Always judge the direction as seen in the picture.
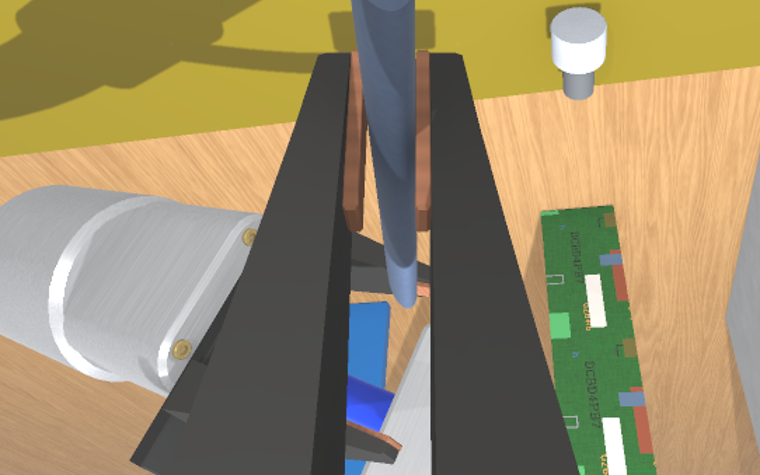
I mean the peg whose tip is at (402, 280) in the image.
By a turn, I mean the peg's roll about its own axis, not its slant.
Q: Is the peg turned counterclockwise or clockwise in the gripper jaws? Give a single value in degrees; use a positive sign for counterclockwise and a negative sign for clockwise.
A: 15

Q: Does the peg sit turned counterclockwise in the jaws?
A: yes
